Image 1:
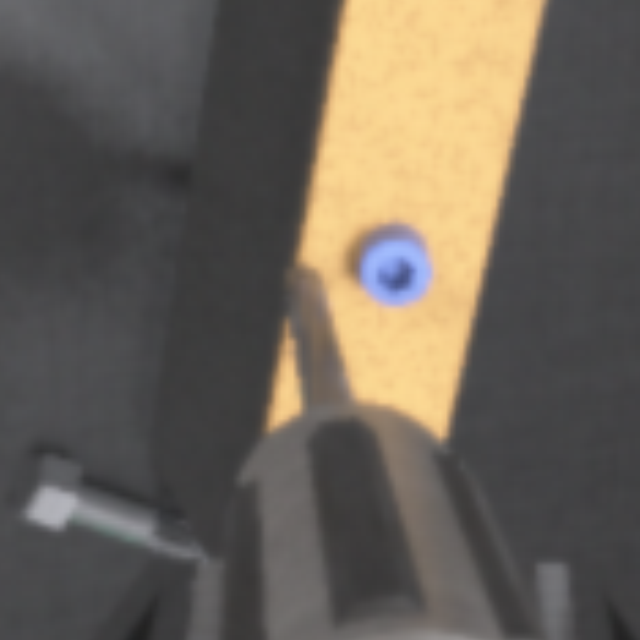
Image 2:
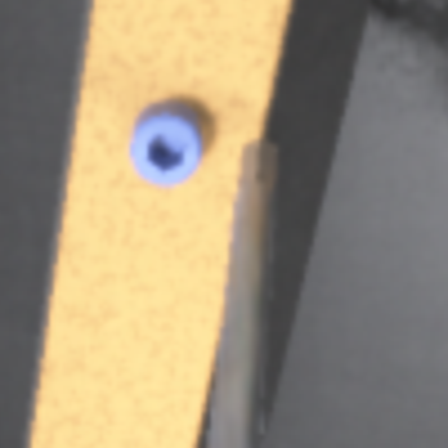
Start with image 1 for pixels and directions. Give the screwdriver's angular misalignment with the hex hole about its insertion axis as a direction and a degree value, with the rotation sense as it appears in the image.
anticlockwise 10 deg

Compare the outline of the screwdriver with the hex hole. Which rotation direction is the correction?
Clockwise

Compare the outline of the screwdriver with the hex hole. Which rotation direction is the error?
Counterclockwise

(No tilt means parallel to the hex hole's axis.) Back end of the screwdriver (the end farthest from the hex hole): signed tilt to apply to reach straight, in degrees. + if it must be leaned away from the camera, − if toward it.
10°

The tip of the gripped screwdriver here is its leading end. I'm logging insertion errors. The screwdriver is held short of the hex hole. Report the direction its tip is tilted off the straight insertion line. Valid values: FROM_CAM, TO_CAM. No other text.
FROM_CAM

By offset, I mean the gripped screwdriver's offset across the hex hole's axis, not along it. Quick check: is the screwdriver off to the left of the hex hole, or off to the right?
It's off to the left.

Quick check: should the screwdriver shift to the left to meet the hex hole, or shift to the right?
It should shift to the right.

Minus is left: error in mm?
-10.2 mm

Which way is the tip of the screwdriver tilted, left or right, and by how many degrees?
Left, 4 degrees

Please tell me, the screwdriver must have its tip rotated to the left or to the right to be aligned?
To the right.

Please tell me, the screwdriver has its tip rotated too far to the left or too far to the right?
Too far to the left.
